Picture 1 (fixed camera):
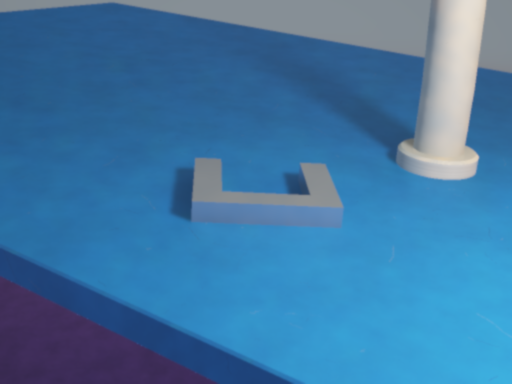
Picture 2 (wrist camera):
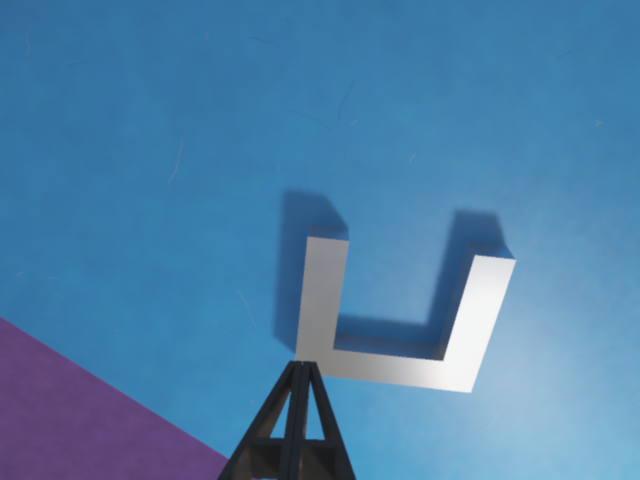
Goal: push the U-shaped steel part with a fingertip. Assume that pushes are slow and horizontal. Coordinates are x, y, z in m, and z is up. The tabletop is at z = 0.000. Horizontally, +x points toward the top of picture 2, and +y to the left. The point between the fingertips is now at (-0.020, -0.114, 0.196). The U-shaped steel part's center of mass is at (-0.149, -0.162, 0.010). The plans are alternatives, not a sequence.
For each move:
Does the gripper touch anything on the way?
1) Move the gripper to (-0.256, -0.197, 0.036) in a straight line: No.
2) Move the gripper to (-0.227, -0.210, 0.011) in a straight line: No.
